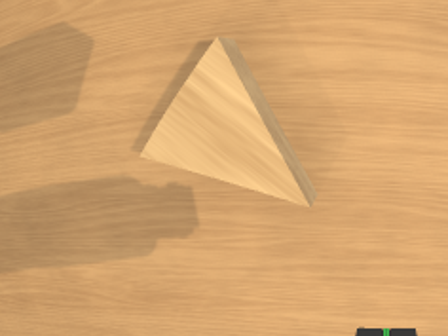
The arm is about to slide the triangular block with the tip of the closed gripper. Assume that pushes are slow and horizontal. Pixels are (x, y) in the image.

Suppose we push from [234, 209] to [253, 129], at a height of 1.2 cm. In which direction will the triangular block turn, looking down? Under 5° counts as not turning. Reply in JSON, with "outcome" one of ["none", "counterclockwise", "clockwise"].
{"outcome": "counterclockwise"}
